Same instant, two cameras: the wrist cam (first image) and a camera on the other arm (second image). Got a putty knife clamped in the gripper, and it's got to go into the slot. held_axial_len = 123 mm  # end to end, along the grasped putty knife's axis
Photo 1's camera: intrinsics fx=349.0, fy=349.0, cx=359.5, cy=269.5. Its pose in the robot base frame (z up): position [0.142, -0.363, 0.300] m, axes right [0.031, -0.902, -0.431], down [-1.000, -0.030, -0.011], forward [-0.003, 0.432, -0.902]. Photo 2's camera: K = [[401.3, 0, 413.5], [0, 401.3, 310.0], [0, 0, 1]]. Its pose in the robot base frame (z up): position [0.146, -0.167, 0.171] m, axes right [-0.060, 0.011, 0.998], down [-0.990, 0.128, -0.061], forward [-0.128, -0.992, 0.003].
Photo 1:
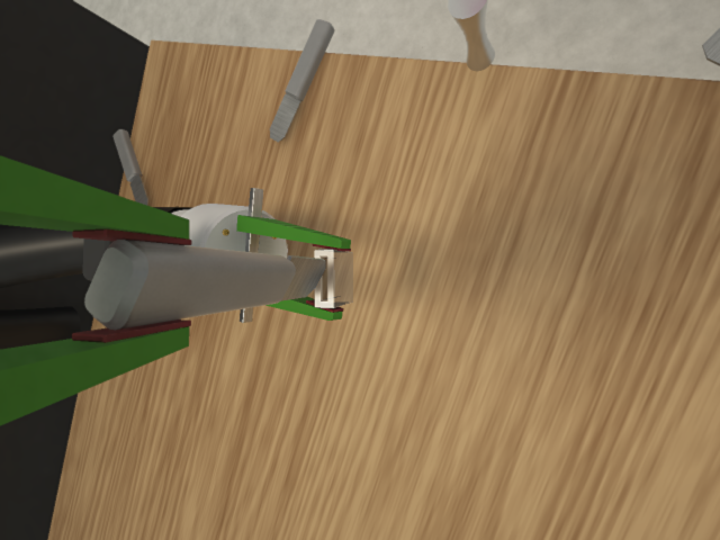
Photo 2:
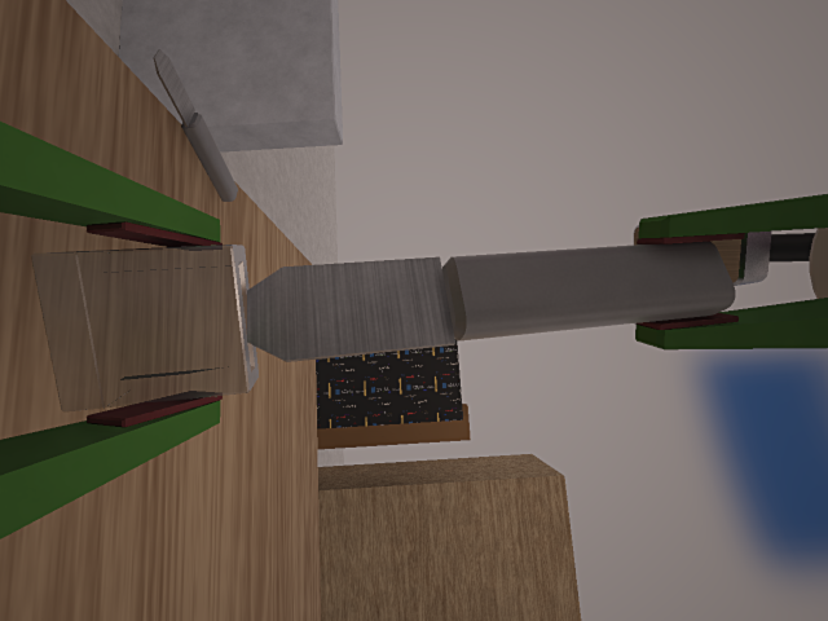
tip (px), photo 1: (319, 277)
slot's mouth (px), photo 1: (324, 278)
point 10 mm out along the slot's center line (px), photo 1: (317, 279)
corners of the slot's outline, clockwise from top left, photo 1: (321, 257), (326, 257), (326, 300), (321, 299)
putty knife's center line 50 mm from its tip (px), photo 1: (274, 279)
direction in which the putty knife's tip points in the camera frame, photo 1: [0.27, 0.01, 0.96]
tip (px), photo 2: (247, 316)
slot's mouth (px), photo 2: (247, 316)
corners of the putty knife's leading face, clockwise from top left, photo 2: (247, 290), (248, 291), (248, 342), (247, 341)
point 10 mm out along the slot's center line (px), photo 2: (291, 313)
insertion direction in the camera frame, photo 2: [-0.98, 0.07, -0.17]
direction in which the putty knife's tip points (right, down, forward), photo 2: [-0.98, 0.08, -0.17]
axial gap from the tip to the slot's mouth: 1 mm
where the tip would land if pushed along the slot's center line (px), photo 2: (244, 316)
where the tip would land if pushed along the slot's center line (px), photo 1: (320, 277)

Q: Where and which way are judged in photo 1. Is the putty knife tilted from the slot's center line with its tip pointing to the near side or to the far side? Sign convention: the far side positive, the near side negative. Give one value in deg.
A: 0

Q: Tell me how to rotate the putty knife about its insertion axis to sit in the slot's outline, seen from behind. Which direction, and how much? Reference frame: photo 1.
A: Counterclockwise, 30 degrees

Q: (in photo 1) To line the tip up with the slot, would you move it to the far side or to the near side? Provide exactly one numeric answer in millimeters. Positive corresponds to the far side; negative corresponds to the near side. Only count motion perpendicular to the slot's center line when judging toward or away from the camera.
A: -2

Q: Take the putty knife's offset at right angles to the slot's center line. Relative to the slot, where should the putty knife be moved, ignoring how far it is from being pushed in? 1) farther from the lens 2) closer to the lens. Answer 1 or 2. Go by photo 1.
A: 2

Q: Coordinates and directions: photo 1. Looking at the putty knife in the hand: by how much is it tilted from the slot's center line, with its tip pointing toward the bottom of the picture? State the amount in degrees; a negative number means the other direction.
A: +1

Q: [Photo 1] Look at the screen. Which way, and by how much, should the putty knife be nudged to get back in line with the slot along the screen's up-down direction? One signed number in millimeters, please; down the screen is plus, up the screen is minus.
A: +1 mm

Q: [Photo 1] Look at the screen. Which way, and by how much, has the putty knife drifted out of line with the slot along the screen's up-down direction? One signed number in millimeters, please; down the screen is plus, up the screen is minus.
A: -1 mm

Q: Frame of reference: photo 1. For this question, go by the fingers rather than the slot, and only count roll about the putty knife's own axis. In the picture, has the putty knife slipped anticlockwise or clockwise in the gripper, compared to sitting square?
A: clockwise

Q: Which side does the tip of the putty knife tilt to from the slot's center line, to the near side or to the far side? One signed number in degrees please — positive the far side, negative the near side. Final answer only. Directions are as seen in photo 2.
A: 0
